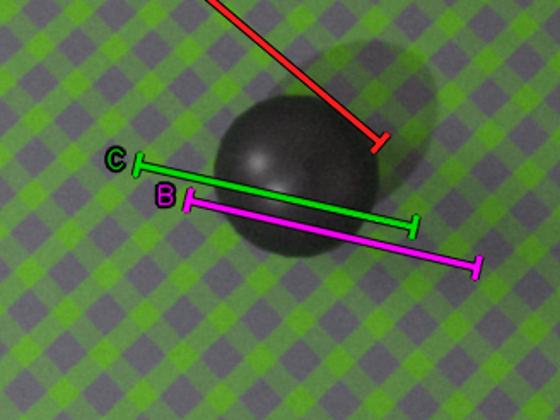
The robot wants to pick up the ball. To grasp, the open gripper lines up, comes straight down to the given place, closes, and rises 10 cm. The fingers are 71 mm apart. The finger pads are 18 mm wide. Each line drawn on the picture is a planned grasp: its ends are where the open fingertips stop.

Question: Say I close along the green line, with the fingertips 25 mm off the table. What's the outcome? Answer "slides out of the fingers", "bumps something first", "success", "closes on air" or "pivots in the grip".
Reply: success
